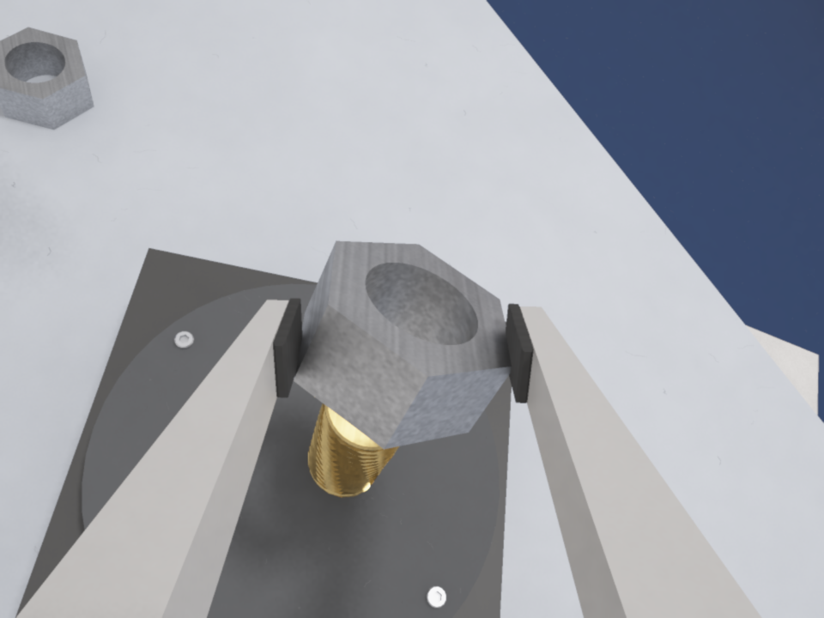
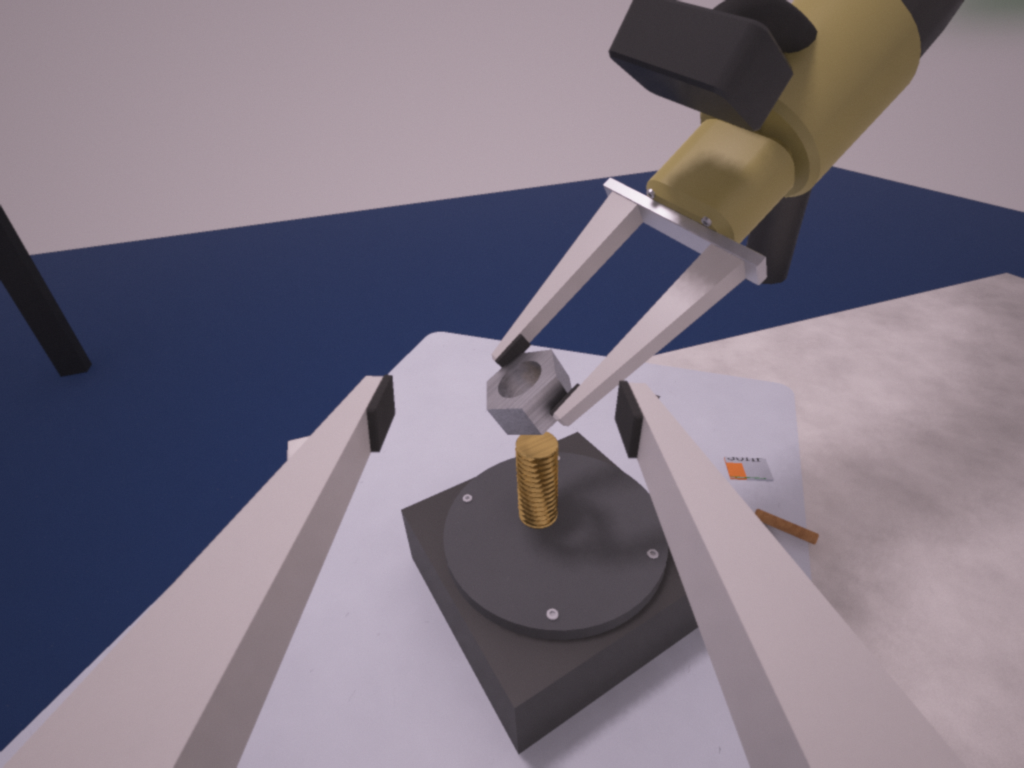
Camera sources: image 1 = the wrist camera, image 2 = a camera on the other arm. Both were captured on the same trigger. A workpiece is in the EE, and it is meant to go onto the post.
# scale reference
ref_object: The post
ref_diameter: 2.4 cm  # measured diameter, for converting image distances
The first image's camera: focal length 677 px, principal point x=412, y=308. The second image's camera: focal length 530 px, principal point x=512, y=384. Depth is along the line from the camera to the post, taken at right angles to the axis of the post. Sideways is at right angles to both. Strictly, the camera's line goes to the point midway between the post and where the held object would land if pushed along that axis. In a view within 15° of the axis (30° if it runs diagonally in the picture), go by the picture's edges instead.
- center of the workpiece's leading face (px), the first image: x=383, y=371
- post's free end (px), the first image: x=371, y=404
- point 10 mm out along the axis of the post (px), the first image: x=378, y=390
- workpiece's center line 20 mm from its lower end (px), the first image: x=422, y=303
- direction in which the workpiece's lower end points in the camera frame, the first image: [-0.40, 0.74, 0.54]
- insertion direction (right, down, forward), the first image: [-0.21, 0.44, 0.87]
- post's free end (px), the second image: x=536, y=442
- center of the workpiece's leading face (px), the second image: x=539, y=405
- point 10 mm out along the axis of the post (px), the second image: x=536, y=428
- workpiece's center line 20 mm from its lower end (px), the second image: x=519, y=379
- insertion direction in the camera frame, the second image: [0.04, 0.83, 0.56]
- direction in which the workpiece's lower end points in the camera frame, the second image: [0.50, 0.67, 0.55]
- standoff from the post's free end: 25 mm
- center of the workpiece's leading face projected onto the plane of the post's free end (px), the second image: x=539, y=442
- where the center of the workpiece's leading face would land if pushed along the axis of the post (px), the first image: x=366, y=408

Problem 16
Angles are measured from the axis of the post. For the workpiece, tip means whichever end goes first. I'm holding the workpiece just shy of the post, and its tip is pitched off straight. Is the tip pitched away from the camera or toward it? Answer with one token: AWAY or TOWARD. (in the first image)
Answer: TOWARD

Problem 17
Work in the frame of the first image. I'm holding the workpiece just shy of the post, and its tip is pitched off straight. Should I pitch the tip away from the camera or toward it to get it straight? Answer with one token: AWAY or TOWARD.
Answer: AWAY

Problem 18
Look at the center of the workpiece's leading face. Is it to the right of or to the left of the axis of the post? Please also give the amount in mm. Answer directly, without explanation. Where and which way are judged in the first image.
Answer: left, 1 mm

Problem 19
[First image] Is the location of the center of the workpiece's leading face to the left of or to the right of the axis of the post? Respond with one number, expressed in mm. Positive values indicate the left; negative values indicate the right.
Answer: 1

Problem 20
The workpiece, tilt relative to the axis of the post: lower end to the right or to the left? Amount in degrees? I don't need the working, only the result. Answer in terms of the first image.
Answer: left, 3°

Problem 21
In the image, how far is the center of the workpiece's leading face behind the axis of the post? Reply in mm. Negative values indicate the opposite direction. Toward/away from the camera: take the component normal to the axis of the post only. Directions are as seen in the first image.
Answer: -2

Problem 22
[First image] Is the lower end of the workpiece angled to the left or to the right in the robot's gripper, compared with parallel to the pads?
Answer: left

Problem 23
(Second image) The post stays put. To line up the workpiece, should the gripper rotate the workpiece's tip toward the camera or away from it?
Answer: Rotate the tip 6° toward the camera.
